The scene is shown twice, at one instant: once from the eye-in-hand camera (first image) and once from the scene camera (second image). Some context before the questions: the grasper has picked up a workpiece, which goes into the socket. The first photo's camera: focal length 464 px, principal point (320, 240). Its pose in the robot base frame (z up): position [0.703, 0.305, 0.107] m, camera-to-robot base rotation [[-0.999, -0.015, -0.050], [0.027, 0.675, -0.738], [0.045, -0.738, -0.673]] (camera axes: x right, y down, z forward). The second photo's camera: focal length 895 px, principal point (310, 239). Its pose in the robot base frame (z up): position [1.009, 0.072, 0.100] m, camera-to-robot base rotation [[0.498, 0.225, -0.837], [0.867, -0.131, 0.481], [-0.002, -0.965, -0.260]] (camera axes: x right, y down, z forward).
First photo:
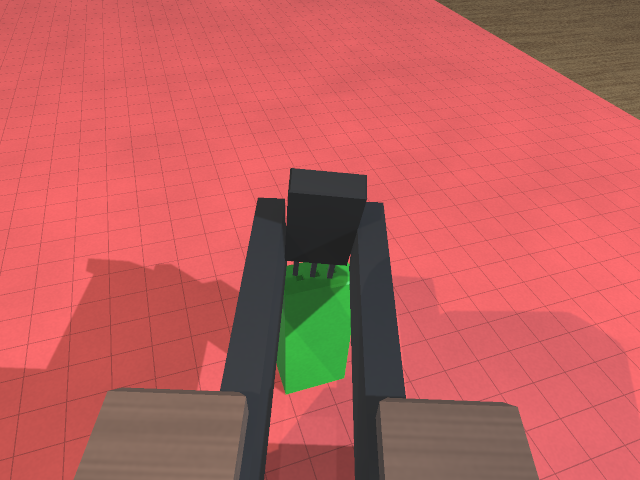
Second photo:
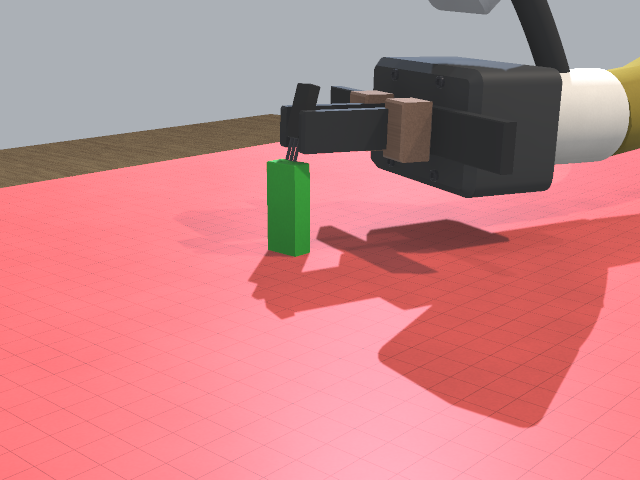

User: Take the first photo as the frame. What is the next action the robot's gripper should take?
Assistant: Tilt the workpiece's top 3 degrees left and 17 degrees farther from the camera, pivoting on its leading end. Twist it 20 degrees counterclockwise, as seen from its top. Shift the workpiece 1 mm right and 1 mm farther from the camera. Then guide it straight in.
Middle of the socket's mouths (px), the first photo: (315, 273)
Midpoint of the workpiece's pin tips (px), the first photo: (312, 274)
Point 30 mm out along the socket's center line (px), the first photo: (323, 146)
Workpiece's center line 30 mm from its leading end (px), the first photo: (327, 186)
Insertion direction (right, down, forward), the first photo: [-0.05, 0.74, 0.67]
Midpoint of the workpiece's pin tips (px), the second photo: (290, 160)
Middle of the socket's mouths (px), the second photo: (288, 162)
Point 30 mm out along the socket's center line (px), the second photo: (287, 86)
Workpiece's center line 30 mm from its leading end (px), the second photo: (308, 86)
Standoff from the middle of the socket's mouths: 1 mm
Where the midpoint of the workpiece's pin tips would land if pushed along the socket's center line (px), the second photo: (290, 162)
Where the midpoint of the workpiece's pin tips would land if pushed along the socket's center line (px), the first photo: (312, 276)
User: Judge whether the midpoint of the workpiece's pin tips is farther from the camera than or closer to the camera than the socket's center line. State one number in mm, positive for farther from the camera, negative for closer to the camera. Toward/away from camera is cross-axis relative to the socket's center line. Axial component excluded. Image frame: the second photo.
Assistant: 0
